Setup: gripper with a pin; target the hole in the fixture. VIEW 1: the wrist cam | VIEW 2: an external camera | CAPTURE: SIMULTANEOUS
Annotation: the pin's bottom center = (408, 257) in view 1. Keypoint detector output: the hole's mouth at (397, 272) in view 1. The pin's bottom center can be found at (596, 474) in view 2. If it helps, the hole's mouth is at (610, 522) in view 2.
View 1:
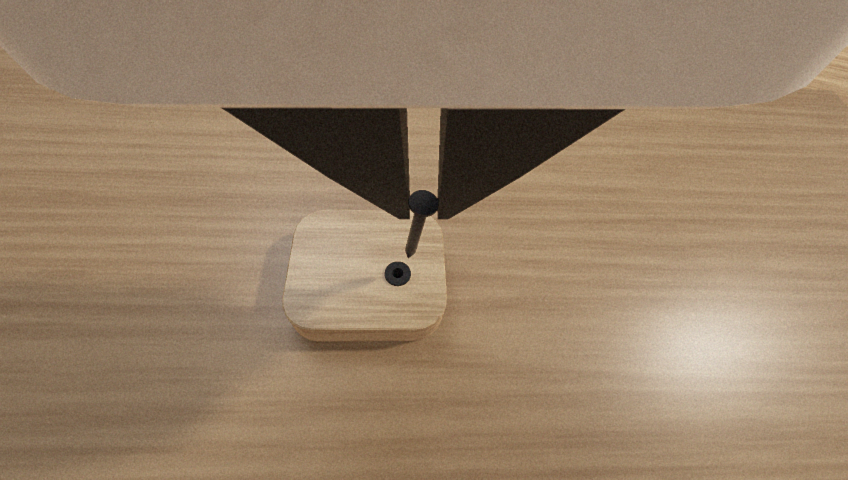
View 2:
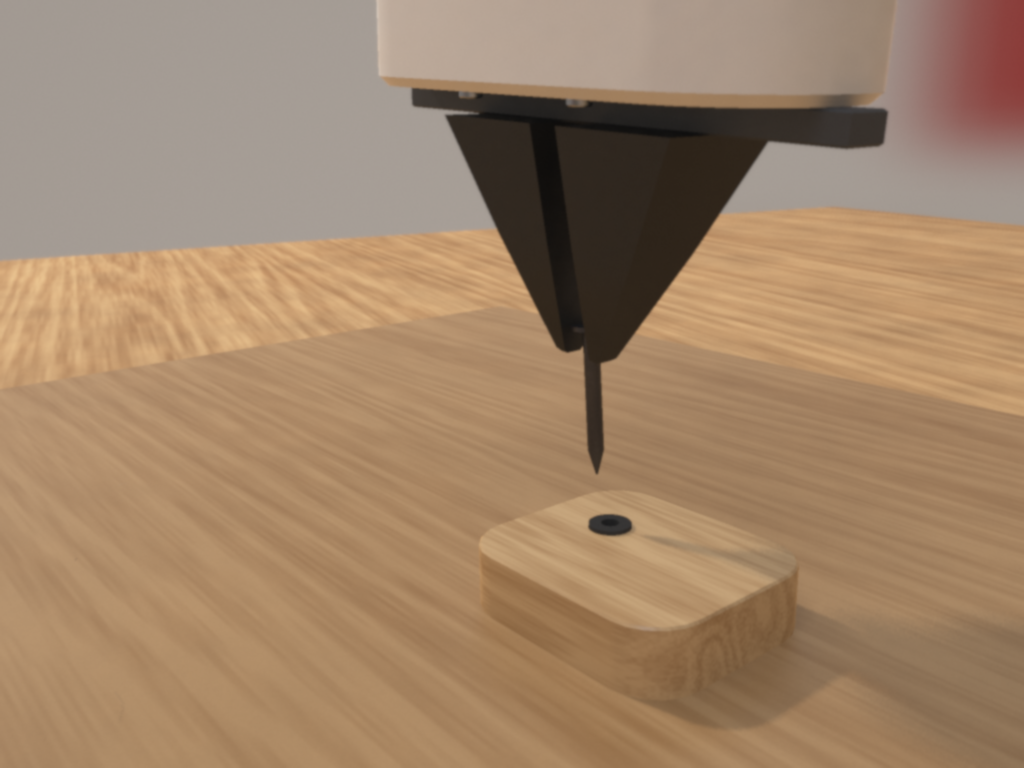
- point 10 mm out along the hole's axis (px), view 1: (398, 260)
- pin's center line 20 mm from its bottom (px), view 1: (416, 229)
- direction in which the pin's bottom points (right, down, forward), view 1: [-0.16, 0.49, 0.86]
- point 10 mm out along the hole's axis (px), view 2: (610, 482)
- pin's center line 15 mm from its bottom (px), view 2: (594, 410)
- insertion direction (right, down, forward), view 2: [0.02, 0.96, 0.26]
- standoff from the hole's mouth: 11.1 mm
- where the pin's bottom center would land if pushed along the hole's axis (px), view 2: (596, 518)
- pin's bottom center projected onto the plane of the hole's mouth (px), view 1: (407, 271)
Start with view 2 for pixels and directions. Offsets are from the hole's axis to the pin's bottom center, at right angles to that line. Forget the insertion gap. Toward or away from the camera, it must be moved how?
Toward the camera
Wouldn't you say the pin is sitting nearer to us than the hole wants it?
No
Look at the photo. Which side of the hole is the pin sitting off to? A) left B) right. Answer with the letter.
A
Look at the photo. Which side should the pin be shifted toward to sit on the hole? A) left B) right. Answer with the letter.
B
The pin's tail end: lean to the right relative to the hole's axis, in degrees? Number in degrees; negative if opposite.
-3
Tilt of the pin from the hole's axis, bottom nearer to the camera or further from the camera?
nearer
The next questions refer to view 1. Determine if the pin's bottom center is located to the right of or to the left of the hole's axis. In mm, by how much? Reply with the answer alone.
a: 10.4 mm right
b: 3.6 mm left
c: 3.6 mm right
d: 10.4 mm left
c
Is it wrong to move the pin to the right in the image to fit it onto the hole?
Yes
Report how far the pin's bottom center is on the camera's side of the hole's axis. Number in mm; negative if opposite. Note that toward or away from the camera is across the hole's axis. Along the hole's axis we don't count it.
-0.9
